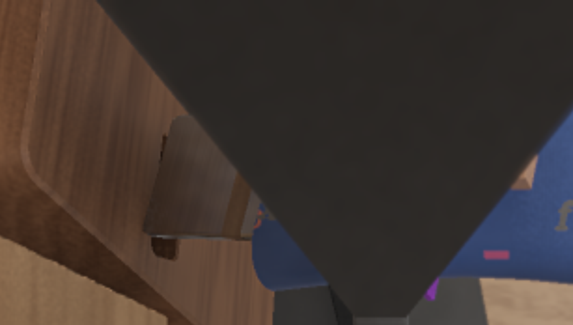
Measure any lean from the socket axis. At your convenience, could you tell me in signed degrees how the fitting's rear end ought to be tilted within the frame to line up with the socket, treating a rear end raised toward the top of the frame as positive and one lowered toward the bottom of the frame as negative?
+10°
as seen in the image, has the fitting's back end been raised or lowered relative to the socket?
it's been lowered.
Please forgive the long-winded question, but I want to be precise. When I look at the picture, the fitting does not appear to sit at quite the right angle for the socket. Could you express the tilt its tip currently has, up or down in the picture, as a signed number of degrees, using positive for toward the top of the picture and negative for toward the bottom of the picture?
+10°
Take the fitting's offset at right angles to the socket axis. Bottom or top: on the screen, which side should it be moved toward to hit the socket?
bottom
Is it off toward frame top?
Yes
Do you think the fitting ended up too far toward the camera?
Yes
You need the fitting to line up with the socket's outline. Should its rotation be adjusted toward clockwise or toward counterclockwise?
It should be adjusted toward clockwise.
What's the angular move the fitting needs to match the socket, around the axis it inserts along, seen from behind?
4 degrees clockwise
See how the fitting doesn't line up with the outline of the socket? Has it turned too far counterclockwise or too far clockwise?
counterclockwise
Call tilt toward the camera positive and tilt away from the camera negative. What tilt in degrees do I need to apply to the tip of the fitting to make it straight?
+8°
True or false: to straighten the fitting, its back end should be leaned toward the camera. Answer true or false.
false
